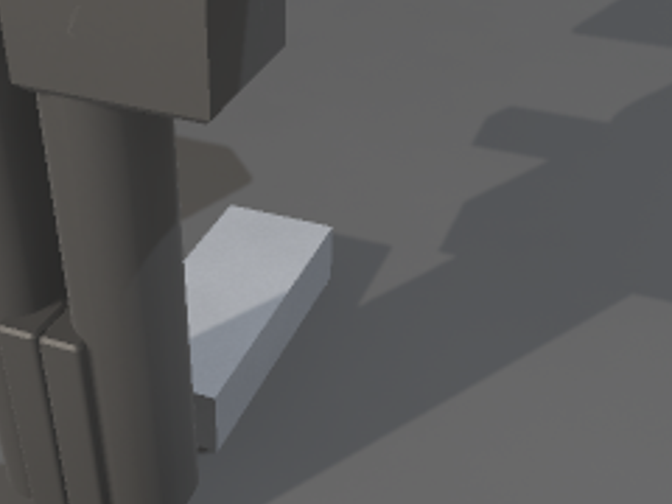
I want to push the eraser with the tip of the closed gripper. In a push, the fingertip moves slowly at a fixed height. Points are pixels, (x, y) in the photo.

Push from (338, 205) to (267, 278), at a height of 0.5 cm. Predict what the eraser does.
It slides along with almost no turn.
